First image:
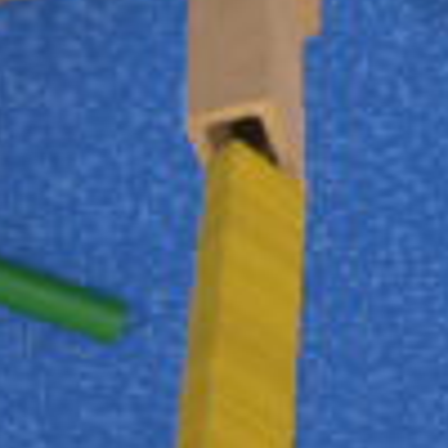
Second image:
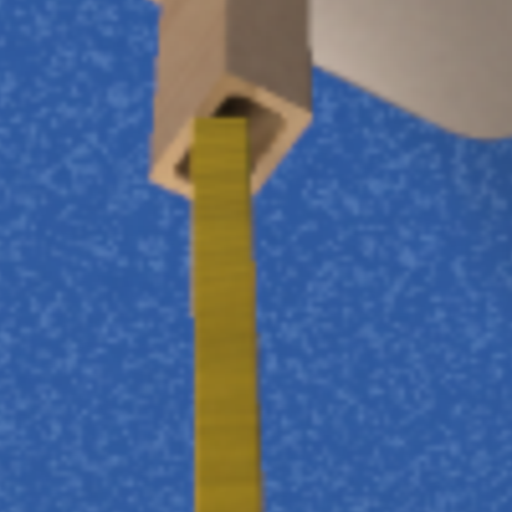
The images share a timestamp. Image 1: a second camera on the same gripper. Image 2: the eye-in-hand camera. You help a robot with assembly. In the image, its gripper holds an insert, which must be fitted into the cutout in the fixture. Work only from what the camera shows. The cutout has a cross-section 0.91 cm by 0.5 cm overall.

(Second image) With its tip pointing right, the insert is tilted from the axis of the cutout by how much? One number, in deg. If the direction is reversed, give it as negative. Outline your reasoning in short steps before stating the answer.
Tip at [222, 159]
30 mm back along its center line: [229, 454]
If it were straight, that would be at [214, 440]
The difference has a component of 14.9 px right
At about 15.13 px/mm, that's 14.9 / 15.13 = 1.0 mm
Its back end leans asin(1.0 / 30) = 2° that way, so its tip points left
Answer: -2

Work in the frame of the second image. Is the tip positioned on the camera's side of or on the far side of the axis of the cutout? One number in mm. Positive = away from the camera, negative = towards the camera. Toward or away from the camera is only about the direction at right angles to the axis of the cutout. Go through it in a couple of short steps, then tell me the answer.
The second image: tip at [222, 159], cutout at [230, 147]
The first image: tip at [255, 178], cutout at [245, 160]
Let g be the gap along the axis, d the offset away from the second image's camera, and s the offset to the right in the second image
s ≈ -0.6 mm
In the second image it looks 1.0 mm out along the axis: 0.61 g + 0.79 d = 1.0
In the first image it looks 1.6 mm out along the axis: 0.63 g - 0.55 d + 0.55 s = 1.6
Solving: g = 2.5 mm, d = -0.7 mm
Answer: -0.7

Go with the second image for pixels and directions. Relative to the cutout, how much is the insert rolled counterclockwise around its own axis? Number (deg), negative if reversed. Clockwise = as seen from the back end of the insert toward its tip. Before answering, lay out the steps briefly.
Across its tip, its midline runs from [194, 161] to [250, 158]
Matched to the cutout, that would run from [197, 149] to [246, 170]
So it's rolled about 32° counterclockwise
Answer: 32

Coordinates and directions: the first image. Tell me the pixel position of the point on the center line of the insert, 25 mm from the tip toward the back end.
[238, 382]

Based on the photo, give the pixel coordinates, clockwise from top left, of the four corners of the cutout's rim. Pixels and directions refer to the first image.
[202, 127], [259, 114], [287, 193], [232, 205]

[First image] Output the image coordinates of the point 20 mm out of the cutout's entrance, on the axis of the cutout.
[245, 318]

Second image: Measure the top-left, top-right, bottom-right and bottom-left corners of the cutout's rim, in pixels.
[231, 92], [288, 120], [229, 199], [172, 173]

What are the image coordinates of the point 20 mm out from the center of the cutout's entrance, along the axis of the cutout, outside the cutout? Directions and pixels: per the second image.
[226, 321]

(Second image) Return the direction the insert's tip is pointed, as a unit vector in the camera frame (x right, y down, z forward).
[-0.06, -0.69, 0.72]

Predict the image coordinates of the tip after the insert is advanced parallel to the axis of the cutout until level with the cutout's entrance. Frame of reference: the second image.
[222, 140]

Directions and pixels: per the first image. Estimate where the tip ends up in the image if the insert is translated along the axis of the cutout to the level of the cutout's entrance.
[255, 161]
